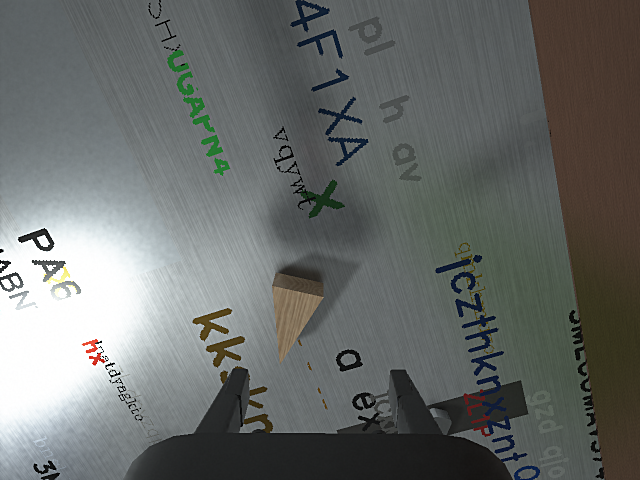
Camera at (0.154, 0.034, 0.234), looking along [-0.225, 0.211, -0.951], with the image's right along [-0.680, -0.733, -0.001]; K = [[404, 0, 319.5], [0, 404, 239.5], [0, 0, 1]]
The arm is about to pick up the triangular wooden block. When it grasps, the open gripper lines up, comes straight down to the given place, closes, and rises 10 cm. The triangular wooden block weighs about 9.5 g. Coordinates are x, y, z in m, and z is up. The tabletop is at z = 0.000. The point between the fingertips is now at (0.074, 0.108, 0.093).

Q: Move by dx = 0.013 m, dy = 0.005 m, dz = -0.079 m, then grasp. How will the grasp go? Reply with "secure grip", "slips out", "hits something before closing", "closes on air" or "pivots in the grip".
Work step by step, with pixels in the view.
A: Open fingertips: (250, 289) and (347, 290)
Their height above the table: 0.014 m
Way in: clear.
The fingers overlap it by 0.006 m from their tips.
Width at the pads: 0.029 m
Once gripped, the pads press on it head-on.
Weight: about 9.5 g
Center of mass: (292, 309), 0.015 m horizontally from the middle of where it's gripped
The pads can hold that.
Answer: secure grip

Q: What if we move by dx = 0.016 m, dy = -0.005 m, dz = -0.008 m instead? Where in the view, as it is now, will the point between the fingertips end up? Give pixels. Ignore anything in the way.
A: (301, 342)

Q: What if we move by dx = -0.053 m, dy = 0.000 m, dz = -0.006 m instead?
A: (397, 445)
